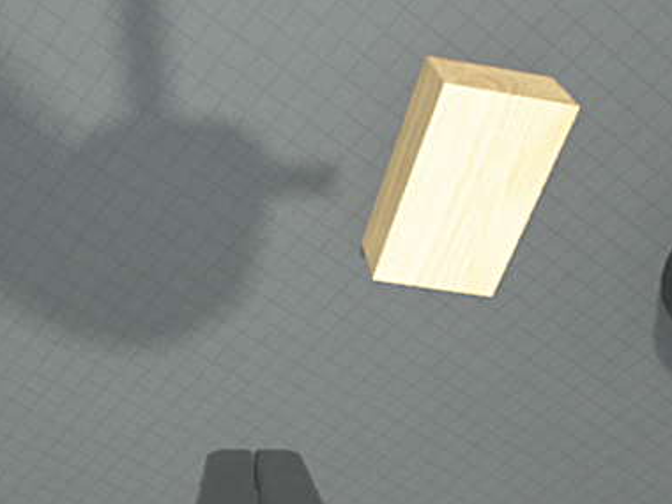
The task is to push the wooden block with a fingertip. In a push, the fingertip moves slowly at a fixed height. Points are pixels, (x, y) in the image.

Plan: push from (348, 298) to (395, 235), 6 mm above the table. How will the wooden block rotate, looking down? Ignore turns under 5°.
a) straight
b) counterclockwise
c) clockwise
a
